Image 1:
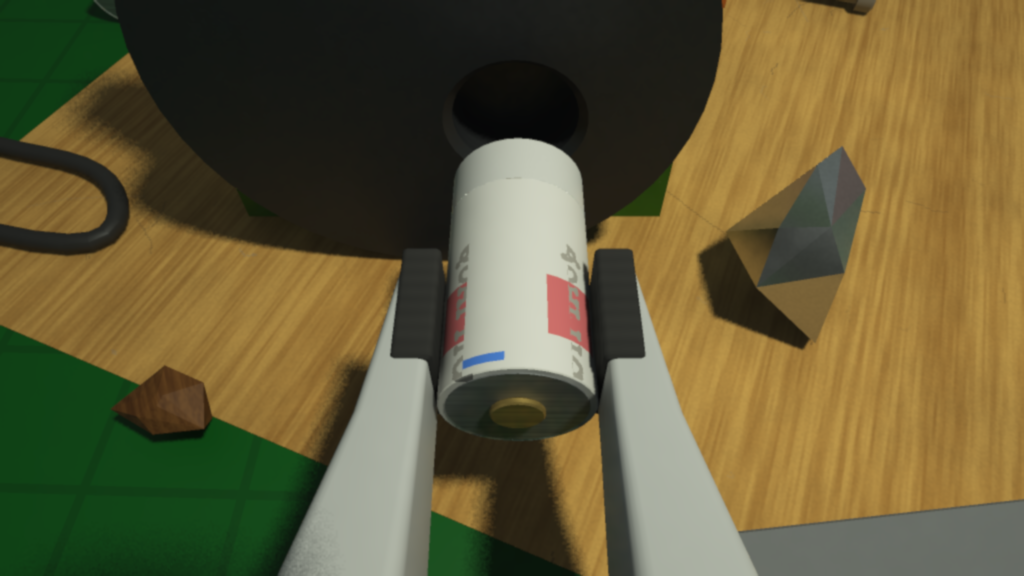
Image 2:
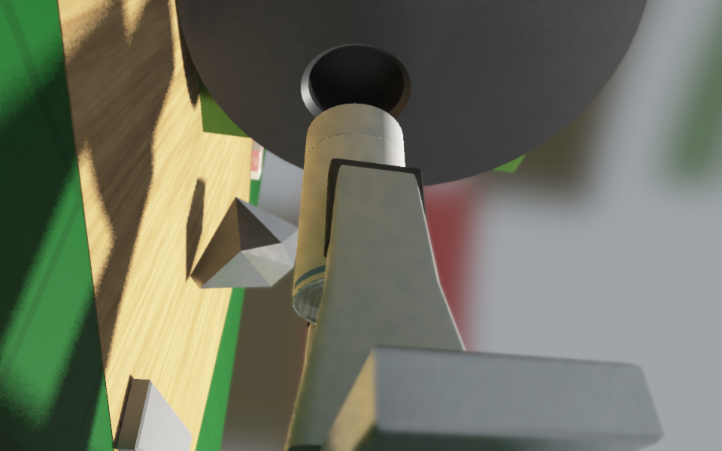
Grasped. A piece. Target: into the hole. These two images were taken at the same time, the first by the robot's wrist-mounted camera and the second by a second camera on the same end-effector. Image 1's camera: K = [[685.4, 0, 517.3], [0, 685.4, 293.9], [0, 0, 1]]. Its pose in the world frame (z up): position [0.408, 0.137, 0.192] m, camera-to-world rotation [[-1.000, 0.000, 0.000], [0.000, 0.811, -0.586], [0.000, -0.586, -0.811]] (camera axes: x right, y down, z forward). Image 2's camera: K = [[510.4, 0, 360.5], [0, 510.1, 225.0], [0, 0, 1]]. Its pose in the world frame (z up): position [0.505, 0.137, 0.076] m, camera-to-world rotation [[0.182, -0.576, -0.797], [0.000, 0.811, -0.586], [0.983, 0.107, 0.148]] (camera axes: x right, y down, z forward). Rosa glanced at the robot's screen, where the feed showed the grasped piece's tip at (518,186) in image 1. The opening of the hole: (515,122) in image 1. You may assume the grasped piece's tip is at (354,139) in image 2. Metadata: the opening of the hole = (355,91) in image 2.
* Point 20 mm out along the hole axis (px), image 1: (515,188)
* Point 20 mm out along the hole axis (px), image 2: (355,140)
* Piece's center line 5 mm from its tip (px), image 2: (354,153)
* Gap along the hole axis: 19 mm
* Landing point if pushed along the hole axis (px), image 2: (355,92)
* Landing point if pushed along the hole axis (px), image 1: (518,123)
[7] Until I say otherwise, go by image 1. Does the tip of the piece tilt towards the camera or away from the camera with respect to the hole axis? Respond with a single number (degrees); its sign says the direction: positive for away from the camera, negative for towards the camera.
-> 0.0
